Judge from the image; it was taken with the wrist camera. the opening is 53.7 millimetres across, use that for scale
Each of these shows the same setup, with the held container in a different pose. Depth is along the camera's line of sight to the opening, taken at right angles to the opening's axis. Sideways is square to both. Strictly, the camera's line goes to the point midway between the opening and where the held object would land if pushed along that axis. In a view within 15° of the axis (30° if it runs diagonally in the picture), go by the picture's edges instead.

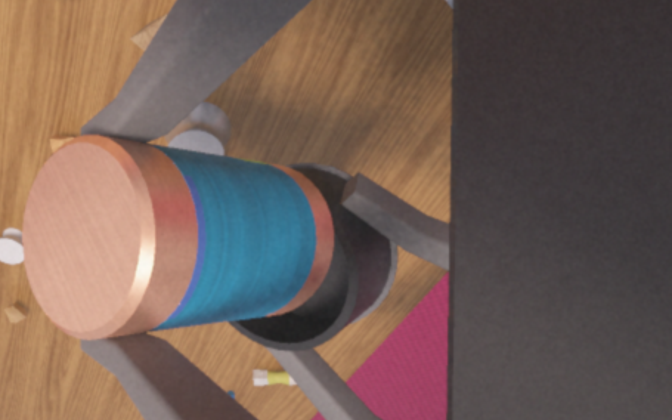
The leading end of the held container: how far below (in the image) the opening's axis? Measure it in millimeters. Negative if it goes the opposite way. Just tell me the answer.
-8.9
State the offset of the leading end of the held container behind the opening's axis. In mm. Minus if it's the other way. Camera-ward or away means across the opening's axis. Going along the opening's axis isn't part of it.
-9.4

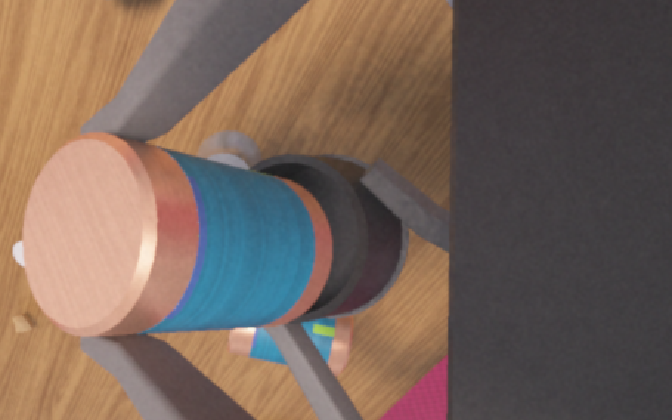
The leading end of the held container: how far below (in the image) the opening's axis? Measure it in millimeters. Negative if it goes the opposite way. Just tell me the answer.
3.7
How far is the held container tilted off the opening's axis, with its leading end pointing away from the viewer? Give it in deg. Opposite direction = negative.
1
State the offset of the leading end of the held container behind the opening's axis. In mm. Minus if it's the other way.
-6.1

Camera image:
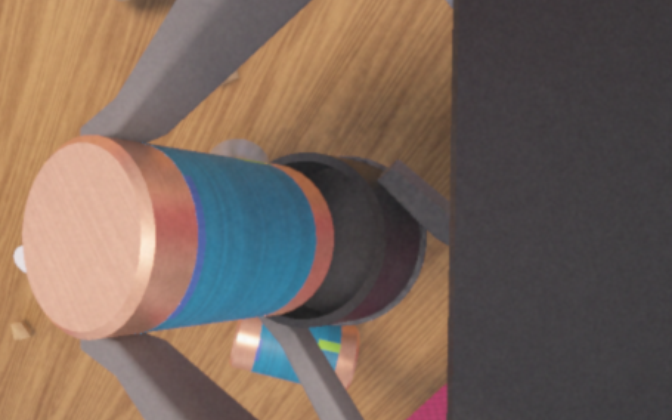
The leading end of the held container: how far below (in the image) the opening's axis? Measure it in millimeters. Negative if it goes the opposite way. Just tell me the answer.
0.0
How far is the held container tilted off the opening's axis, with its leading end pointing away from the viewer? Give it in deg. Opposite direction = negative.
0
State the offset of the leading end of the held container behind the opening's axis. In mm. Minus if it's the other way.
0.0

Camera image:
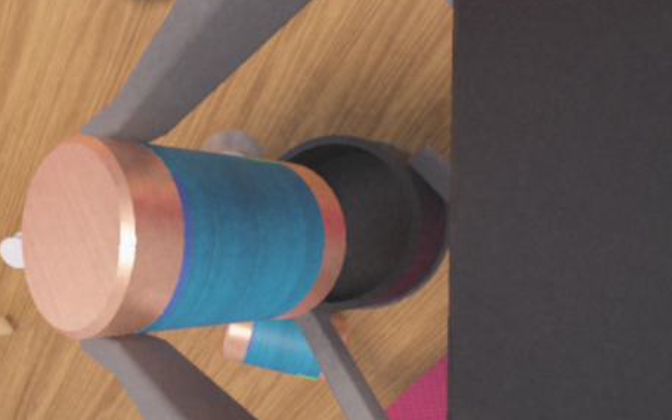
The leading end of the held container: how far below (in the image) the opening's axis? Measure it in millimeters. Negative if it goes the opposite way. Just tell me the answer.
6.1
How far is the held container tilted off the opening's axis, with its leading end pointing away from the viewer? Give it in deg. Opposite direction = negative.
-10
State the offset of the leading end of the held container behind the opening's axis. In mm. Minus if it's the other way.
2.5

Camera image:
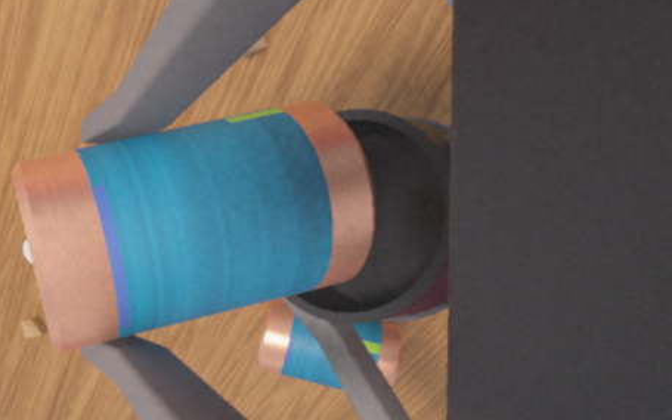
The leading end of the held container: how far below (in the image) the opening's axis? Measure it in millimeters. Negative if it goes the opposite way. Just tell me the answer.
-6.4
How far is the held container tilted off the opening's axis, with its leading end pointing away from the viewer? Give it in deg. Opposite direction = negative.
-30
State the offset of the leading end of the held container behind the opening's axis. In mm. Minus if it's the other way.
-1.9

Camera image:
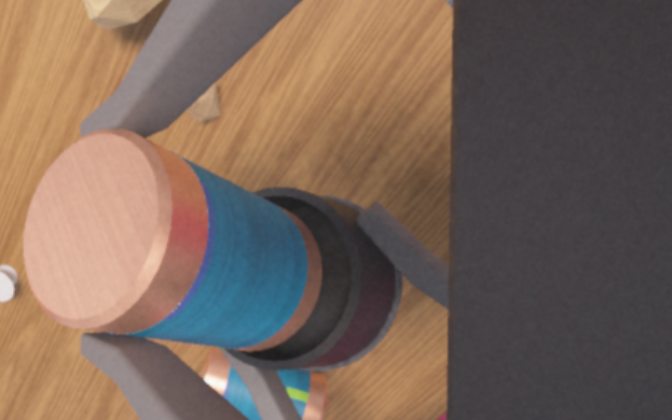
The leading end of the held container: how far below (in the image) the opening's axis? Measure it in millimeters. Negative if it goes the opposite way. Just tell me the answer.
0.5
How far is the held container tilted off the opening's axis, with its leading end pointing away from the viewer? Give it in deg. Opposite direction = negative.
2
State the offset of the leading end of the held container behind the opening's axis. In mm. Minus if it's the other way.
3.7

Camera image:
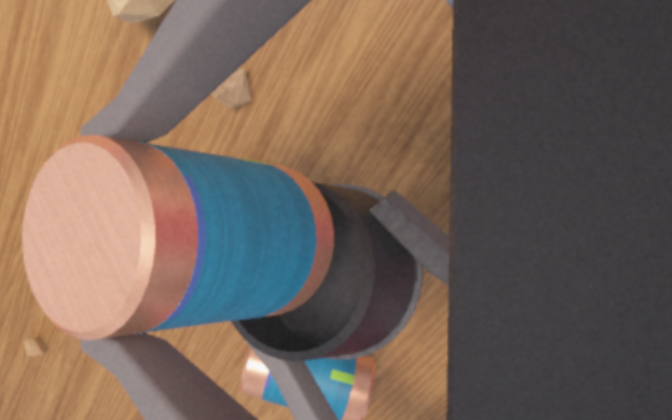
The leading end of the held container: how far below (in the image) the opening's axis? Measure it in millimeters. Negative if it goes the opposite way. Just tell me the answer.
-9.3
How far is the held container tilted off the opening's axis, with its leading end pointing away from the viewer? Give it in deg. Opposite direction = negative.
4
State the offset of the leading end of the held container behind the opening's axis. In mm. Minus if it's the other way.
0.7

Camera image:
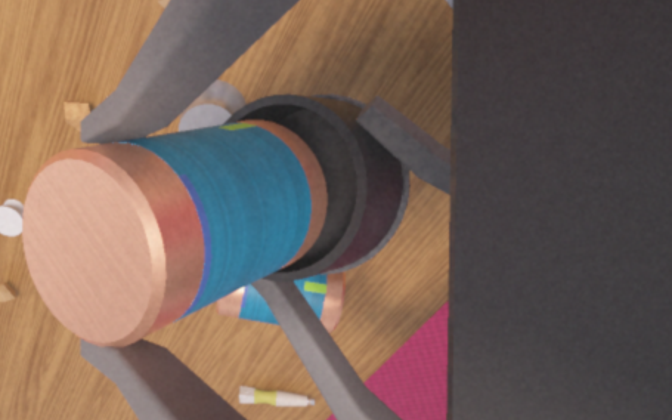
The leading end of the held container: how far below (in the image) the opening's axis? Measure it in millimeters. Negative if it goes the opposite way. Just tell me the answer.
1.3
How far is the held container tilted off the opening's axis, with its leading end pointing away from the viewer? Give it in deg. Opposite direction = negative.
1
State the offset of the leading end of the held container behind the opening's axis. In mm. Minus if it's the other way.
3.3
